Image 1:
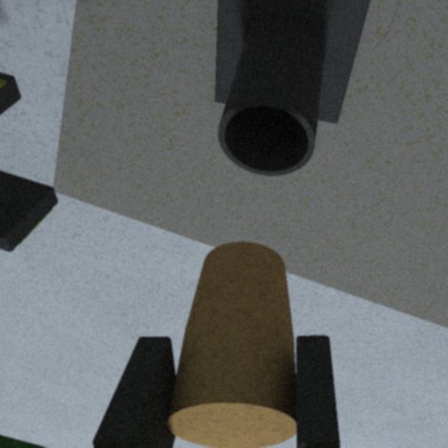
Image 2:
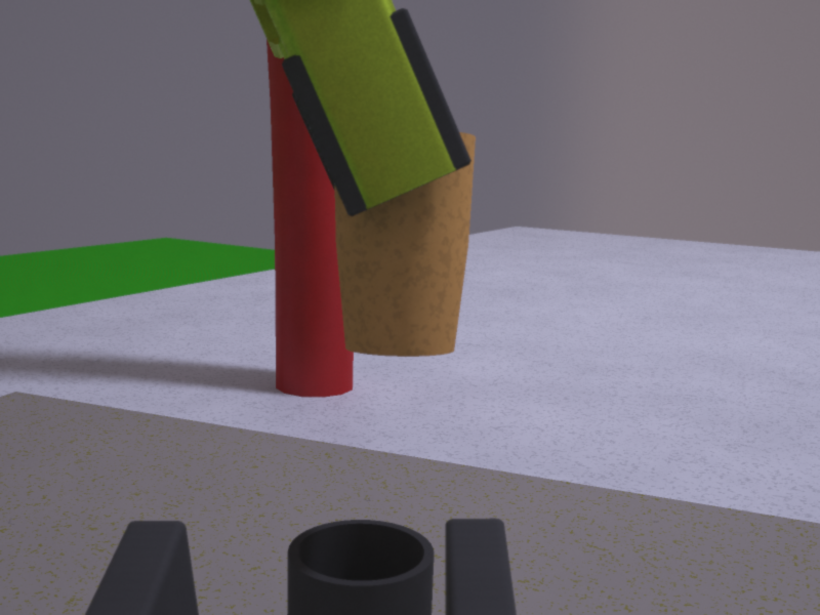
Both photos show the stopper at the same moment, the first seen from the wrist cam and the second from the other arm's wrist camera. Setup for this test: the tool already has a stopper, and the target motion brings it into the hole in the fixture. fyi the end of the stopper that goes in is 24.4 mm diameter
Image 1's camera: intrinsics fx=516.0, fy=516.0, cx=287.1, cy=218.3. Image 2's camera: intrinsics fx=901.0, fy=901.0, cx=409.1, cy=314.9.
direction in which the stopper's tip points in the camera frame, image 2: [-0.02, 1.00, 0.09]
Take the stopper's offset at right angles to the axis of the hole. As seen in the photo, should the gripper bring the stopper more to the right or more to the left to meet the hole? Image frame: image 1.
It should bring it more to the left.
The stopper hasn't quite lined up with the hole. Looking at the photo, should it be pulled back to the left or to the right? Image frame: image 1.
It should be pulled back to the left.
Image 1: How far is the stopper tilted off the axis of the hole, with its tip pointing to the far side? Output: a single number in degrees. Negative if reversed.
1
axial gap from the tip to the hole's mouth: 40.5 mm
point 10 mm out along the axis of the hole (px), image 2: (362, 501)
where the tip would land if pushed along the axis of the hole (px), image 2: (393, 550)
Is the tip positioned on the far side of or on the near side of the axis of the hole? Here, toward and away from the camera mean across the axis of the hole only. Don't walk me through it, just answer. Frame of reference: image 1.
far side
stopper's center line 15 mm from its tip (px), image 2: (401, 268)
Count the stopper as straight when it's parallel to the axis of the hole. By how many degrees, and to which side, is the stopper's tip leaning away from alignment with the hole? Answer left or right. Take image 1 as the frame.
6 degrees, left
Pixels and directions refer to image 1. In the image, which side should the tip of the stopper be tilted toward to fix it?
Right
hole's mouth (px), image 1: (266, 140)
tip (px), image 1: (244, 267)
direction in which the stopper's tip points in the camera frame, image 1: [0.00, -0.75, 0.66]
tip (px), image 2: (400, 349)
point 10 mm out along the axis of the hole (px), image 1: (261, 164)
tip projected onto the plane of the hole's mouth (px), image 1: (266, 157)
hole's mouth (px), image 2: (361, 550)
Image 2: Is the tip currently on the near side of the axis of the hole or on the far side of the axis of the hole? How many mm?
0.1 mm to the far side
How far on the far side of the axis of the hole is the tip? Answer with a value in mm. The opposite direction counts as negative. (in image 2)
0.1
